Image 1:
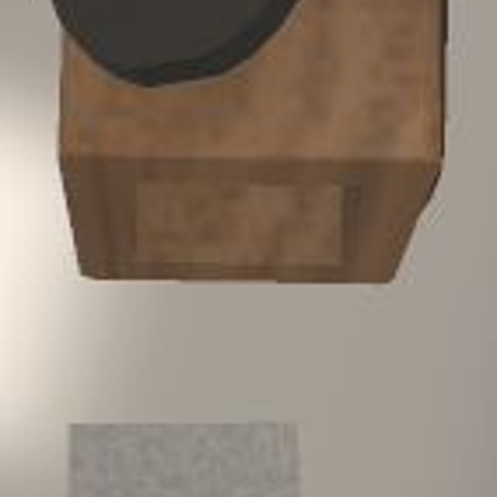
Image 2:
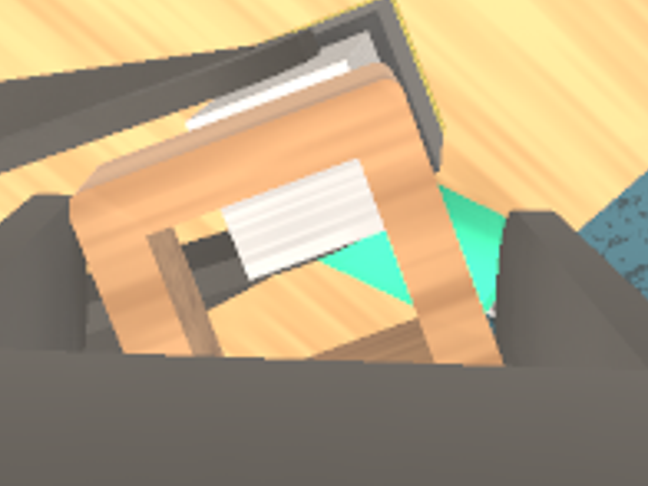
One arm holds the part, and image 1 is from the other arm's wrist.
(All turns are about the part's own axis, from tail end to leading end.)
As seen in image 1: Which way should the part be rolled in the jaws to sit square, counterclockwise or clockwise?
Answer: counterclockwise
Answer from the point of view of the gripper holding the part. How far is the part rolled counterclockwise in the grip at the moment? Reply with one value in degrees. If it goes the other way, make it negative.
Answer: +22
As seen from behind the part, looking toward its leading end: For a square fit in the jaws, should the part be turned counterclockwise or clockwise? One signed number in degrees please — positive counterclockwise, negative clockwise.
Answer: -22
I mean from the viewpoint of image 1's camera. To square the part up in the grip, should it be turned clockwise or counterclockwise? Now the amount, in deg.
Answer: counterclockwise, 22°
